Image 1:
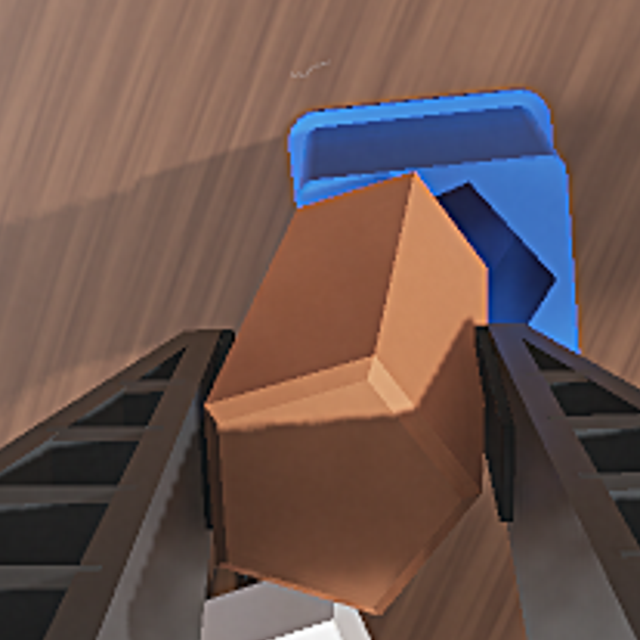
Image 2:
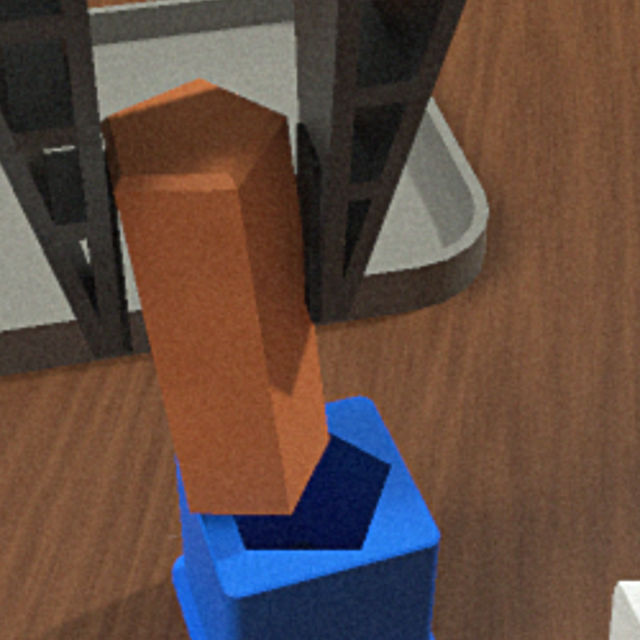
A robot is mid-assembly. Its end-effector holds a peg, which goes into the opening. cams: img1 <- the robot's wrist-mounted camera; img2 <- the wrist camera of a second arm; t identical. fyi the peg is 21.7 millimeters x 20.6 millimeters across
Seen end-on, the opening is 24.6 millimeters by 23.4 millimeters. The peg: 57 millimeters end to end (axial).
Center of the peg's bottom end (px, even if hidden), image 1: (384, 264)
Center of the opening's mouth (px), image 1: (443, 291)
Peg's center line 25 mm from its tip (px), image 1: (365, 344)
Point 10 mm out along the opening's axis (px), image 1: (449, 321)
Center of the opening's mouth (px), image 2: (302, 487)
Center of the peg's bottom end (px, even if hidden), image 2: (249, 465)
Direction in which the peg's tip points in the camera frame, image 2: [0.12, 0.76, 0.64]
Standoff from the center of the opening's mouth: 0.002 m
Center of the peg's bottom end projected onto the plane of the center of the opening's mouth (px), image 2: (249, 474)
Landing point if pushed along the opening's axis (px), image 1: (383, 259)
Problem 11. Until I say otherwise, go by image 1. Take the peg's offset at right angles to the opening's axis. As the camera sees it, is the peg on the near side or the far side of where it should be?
the near side
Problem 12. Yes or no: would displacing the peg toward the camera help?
No
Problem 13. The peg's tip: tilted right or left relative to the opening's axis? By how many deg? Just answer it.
6° right
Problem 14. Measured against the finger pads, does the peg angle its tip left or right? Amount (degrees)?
6° right
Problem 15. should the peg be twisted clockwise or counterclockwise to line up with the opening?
counterclockwise
